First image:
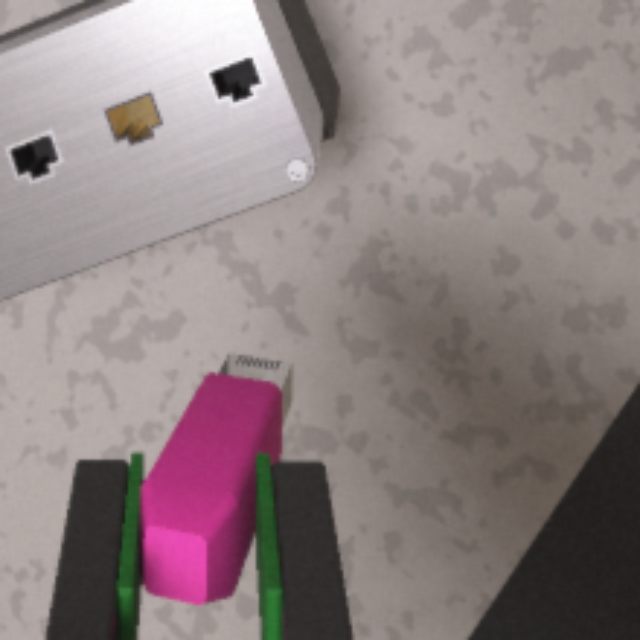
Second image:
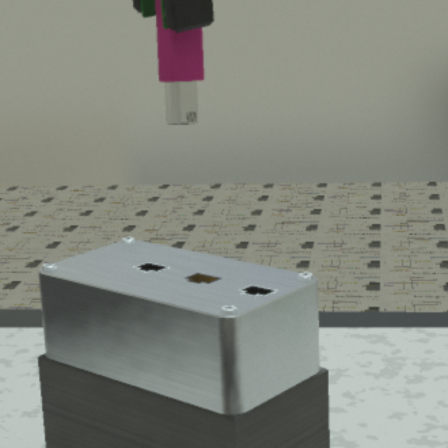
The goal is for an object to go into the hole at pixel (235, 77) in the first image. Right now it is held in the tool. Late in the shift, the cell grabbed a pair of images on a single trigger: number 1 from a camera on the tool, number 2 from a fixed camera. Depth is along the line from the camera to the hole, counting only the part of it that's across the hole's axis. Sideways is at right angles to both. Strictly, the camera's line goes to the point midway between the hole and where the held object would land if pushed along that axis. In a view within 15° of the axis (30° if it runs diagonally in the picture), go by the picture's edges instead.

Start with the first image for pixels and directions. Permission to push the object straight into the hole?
Not yet. Tilt the object's rear end 6° right, pivoting on its tip. Twist it 23° counterclockwise, as seen from its rear end. Shift the object 26 mm left and 29 mm to the near side. Then slide it straight in.
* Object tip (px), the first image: (260, 377)
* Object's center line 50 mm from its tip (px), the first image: (182, 548)
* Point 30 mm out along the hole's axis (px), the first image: (217, 107)
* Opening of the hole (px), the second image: (258, 290)
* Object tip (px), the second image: (183, 123)
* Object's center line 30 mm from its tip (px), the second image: (179, 38)
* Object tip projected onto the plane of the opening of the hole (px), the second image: (193, 317)
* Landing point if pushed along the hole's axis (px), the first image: (291, 225)
